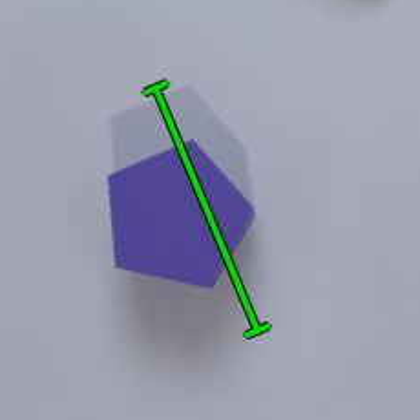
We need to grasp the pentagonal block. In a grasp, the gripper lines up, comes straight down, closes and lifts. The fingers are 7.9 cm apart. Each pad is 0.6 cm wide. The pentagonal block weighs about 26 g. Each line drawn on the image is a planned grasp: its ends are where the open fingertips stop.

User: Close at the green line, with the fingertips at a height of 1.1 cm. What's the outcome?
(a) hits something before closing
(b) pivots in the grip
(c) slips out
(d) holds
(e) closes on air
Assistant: d
